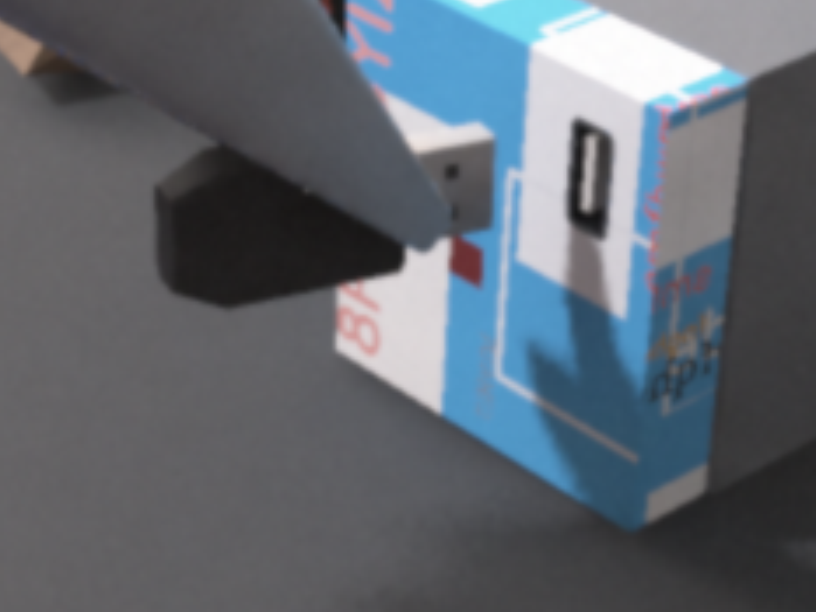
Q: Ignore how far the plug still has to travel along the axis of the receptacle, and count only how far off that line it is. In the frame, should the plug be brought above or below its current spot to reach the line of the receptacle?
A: Below
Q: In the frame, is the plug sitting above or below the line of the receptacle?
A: Above
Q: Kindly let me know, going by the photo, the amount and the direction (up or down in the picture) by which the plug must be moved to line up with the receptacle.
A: Down, 5.0 mm
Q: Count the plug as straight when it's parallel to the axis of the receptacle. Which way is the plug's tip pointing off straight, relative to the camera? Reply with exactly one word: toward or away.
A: toward
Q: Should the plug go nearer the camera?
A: Yes
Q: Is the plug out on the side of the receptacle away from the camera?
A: Yes
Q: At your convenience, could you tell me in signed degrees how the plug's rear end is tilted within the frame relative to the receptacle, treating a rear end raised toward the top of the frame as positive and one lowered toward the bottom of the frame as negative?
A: +10.6°
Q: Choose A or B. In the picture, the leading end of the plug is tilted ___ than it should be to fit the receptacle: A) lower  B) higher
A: A
